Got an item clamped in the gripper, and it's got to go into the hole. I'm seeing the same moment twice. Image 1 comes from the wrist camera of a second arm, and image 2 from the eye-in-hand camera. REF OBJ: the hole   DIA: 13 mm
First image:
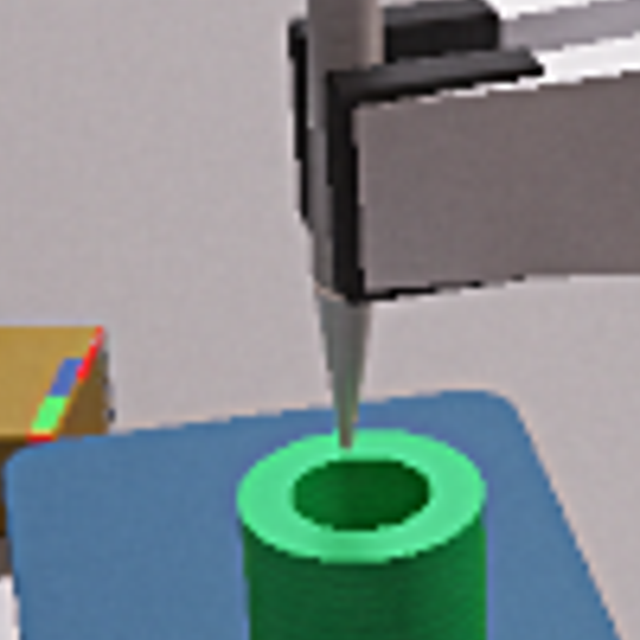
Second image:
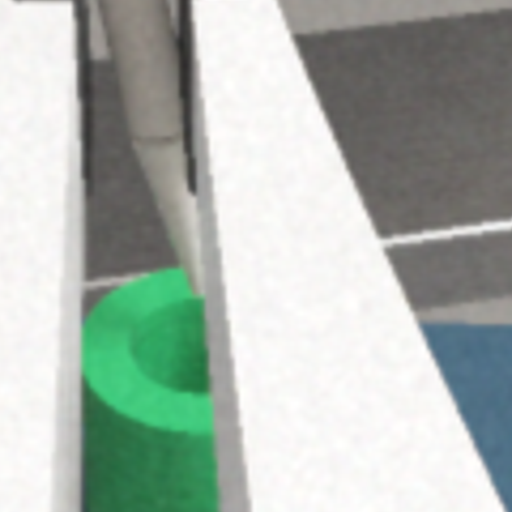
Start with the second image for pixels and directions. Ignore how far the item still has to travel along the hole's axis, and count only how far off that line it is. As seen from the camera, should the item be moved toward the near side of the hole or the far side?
near
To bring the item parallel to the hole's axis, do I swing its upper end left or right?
Right
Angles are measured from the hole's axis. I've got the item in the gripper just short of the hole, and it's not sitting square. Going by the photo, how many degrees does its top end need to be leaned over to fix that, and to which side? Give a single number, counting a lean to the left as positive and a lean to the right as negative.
-10°
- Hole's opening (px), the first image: (360, 493)
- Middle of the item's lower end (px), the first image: (346, 446)
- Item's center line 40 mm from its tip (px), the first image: (343, 66)
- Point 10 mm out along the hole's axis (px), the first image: (355, 397)
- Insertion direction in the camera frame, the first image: [0.06, 0.80, 0.60]
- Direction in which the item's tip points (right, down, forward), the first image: [0.03, 0.69, 0.72]
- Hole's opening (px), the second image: (199, 344)
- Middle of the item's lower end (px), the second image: (198, 292)
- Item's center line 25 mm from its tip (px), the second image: (147, 64)
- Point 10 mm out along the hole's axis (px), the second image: (199, 257)
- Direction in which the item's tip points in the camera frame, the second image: [0.19, 0.87, 0.45]
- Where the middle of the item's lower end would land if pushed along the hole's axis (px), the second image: (199, 336)
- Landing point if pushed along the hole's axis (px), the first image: (349, 494)
